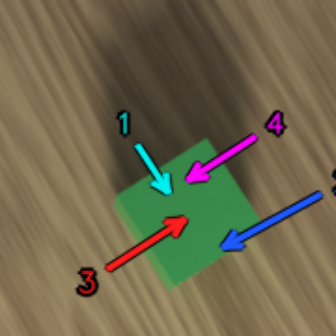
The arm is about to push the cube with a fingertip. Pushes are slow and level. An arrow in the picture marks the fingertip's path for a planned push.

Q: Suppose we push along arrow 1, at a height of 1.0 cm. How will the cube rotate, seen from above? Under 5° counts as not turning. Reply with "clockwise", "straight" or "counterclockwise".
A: straight
